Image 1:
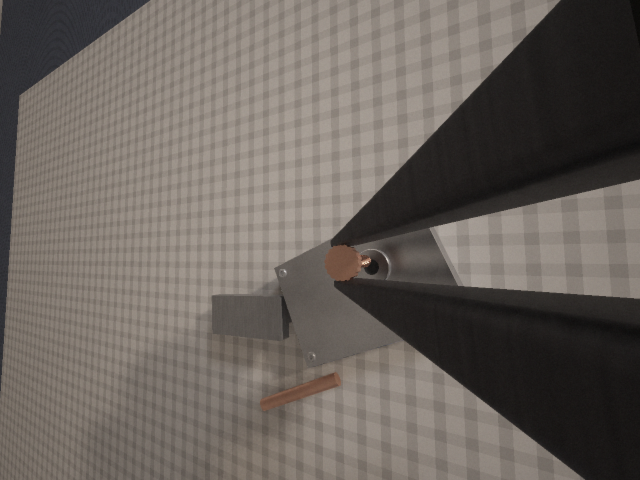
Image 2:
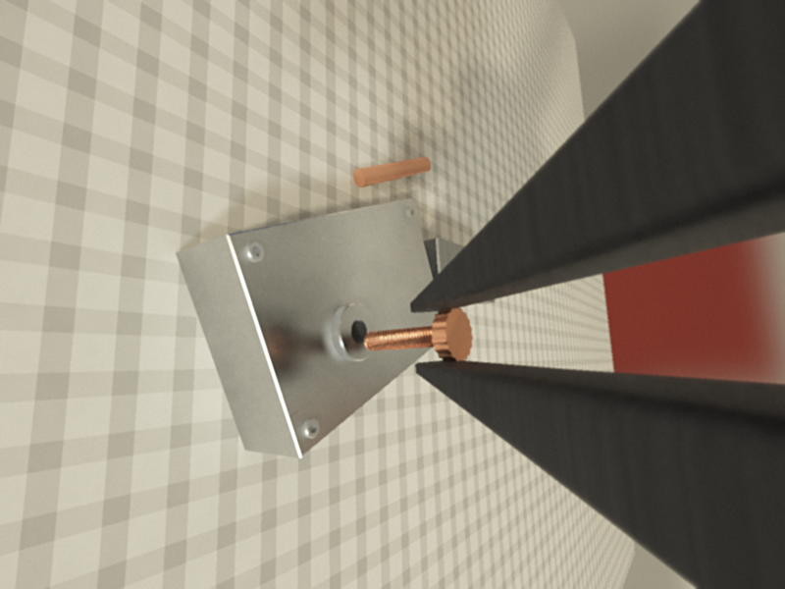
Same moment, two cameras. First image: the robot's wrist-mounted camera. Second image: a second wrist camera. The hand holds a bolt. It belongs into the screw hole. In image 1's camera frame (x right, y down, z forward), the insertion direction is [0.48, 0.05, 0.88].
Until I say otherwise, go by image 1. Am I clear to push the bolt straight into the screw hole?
Not yet. Tilt the bolt's tail end 2.3° to the far side, pivoting on its tip. Move the bolt 3.2 mm toward the bottom of the picture and 2.0 mm to the near side. Then guide it straight in.
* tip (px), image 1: [364, 261]
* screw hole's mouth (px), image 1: [371, 267]
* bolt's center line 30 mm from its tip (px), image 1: [342, 262]
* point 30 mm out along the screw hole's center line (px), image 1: [347, 270]
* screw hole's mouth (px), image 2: [359, 331]
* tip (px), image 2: [370, 341]
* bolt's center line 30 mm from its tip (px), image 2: [456, 334]
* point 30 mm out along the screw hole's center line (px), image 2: [445, 323]
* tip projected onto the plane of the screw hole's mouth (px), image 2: [364, 341]
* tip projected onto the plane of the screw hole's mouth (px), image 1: [366, 260]

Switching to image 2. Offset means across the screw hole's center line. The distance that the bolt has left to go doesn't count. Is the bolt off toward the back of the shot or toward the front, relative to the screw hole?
Toward the back

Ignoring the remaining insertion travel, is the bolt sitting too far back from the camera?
Yes.
